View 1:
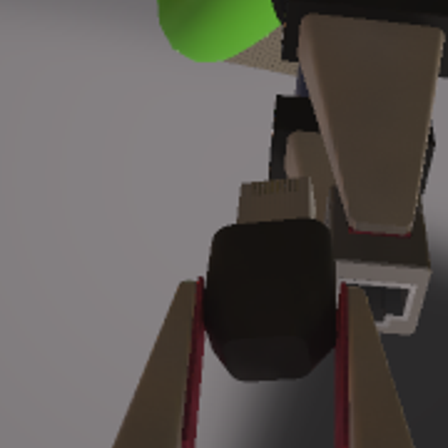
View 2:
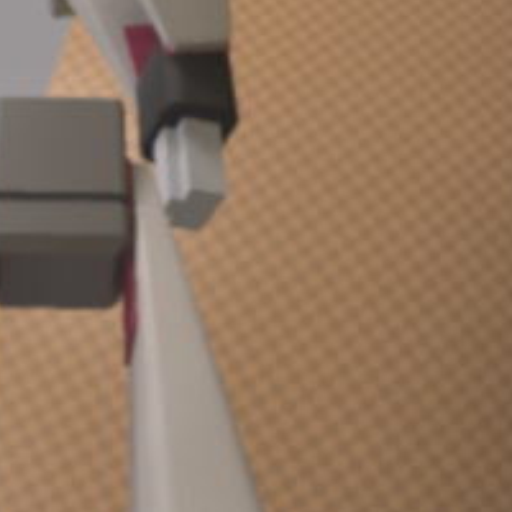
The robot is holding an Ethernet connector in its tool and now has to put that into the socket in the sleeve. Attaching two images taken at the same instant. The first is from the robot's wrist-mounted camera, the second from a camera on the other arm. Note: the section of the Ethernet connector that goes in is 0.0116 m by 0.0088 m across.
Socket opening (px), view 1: [373, 299]
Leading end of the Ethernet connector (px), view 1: [278, 194]
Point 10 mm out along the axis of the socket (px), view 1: [376, 339]
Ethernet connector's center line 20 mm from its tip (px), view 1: [273, 276]
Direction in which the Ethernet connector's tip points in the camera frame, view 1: [0.07, -0.60, 0.80]
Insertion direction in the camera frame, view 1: [0.07, -0.60, 0.80]
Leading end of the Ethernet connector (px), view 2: [195, 212]
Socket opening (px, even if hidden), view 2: [58, 137]
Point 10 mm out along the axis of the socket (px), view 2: [59, 85]
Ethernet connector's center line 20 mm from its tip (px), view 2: [186, 117]
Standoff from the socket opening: 0.1 mm
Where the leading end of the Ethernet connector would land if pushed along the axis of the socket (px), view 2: [195, 212]
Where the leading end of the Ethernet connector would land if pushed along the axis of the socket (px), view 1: [278, 193]

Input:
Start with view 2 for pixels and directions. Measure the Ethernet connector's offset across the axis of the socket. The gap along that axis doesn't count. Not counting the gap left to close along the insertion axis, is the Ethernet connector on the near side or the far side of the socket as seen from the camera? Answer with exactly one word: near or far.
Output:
far

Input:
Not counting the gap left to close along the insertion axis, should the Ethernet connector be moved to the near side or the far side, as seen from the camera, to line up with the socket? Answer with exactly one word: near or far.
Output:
near

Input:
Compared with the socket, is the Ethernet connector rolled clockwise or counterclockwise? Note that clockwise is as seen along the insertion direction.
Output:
Counterclockwise
